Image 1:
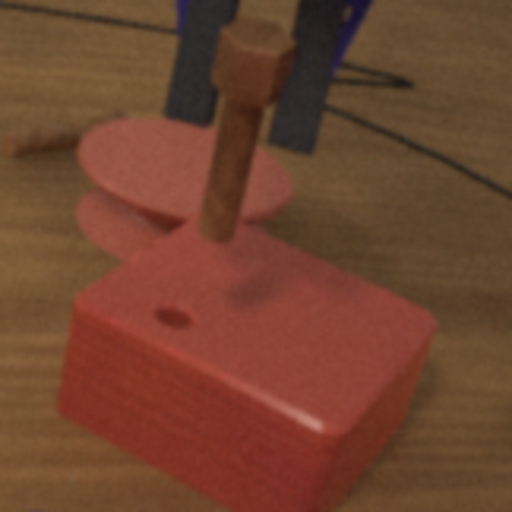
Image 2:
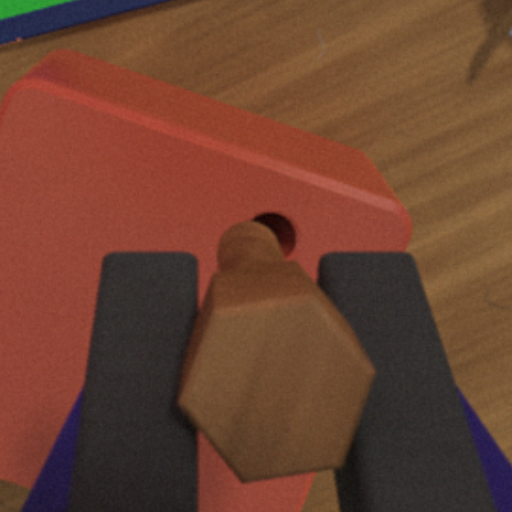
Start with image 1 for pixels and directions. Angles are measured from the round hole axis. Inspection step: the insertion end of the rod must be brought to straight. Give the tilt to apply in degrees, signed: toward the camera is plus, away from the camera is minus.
11°

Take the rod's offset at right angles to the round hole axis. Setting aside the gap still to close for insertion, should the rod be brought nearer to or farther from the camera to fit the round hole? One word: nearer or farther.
farther

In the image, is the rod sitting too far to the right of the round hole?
Yes

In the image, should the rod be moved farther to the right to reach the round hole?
No

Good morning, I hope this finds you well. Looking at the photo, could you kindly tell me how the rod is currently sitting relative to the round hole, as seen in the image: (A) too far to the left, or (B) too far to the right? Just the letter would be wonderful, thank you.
B
